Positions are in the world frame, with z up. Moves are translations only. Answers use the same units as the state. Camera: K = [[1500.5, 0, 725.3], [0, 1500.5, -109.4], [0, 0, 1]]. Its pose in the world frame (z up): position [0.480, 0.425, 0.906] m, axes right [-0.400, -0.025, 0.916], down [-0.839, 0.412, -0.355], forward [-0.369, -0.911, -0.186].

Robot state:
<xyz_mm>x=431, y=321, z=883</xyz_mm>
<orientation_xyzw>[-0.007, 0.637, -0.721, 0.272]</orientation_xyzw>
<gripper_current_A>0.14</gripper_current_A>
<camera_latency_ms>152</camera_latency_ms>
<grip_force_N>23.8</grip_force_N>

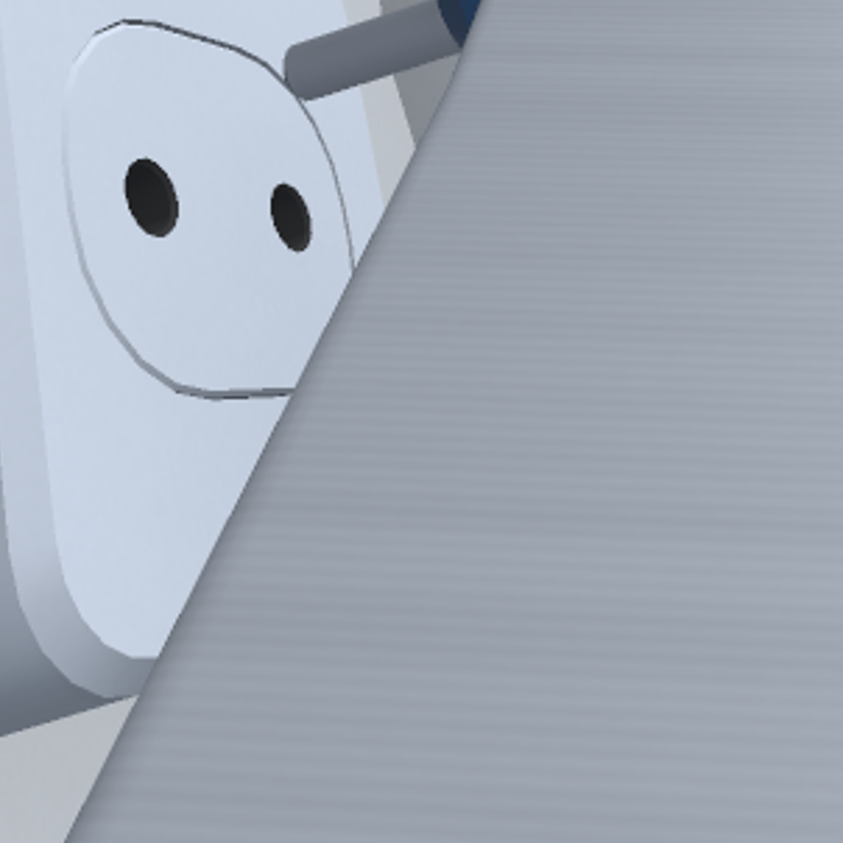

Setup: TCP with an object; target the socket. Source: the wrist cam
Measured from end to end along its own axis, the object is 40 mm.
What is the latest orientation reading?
[-0.007, 0.637, -0.721, 0.272]

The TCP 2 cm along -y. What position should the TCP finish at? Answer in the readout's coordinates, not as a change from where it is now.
x=431, y=301, z=883

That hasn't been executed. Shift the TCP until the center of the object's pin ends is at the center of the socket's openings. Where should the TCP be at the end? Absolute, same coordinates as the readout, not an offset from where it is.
x=429, y=320, z=869
